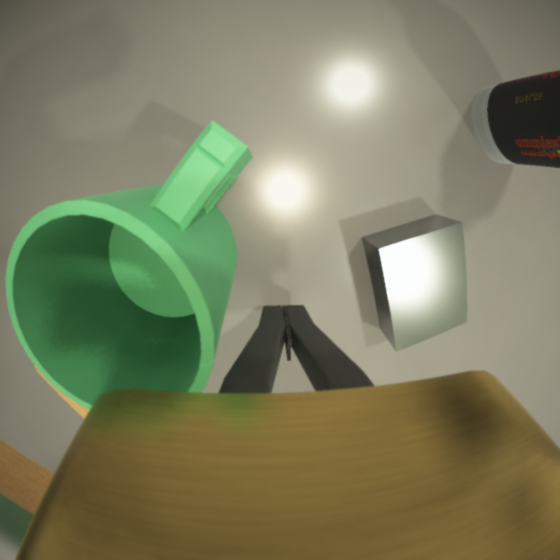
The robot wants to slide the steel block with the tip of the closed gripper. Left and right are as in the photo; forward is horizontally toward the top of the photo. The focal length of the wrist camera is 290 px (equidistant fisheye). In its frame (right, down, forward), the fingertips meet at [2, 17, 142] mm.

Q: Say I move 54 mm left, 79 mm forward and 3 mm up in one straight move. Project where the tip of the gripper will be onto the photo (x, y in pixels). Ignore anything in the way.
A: [158, 152]

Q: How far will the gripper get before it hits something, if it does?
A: About 6 mm

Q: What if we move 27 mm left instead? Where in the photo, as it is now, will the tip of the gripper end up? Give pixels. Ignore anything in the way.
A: [229, 315]

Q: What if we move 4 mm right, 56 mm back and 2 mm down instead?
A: [288, 394]
